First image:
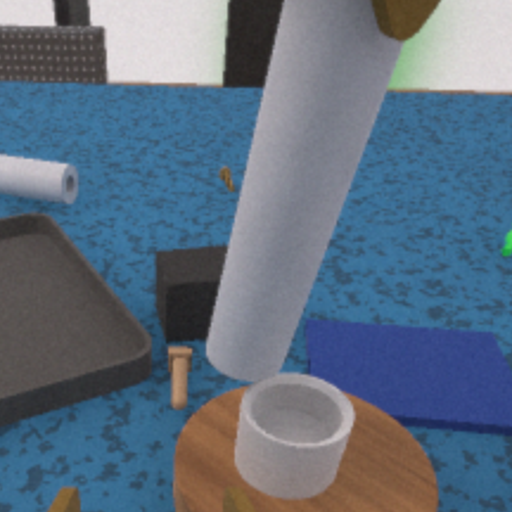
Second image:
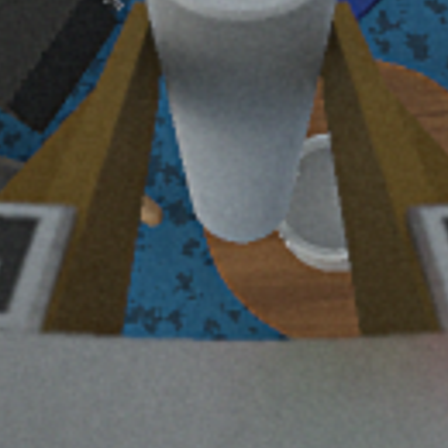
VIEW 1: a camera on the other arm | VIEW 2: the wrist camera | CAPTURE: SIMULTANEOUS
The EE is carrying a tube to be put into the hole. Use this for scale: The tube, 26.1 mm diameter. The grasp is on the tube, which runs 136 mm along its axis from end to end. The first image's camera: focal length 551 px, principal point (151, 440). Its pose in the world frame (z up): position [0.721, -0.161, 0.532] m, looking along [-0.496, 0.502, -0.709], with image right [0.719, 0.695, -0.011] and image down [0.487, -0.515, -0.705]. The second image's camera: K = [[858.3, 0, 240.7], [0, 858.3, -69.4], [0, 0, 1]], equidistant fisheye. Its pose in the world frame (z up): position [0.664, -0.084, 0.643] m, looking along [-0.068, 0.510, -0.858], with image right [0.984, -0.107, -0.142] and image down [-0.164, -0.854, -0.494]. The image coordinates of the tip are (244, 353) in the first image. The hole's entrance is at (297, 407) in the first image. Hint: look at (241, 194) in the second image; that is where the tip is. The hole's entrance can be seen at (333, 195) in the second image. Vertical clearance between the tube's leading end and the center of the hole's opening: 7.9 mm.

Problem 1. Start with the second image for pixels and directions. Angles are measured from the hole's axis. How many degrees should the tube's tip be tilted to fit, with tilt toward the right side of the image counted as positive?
8°
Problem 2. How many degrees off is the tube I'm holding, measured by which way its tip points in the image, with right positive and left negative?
-8°
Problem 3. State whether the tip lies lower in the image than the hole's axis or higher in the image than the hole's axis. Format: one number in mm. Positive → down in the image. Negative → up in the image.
0.4
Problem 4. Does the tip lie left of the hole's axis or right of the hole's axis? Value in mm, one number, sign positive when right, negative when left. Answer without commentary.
-24.0
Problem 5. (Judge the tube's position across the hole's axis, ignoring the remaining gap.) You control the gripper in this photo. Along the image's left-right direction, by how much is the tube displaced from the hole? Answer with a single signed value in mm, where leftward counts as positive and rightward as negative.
+24.0 mm
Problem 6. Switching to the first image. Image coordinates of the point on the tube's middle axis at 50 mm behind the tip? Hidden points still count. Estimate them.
(286, 212)
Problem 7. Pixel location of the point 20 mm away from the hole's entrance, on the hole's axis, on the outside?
(309, 356)
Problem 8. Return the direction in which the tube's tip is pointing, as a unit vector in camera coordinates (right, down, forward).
[-0.10, 0.63, 0.77]
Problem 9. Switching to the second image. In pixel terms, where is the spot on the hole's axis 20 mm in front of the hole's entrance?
(330, 178)
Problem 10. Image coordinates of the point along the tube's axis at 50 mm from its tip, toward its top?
(241, 138)
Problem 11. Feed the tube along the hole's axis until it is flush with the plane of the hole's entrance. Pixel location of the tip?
(245, 200)
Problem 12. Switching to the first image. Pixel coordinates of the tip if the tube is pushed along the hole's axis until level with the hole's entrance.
(241, 372)
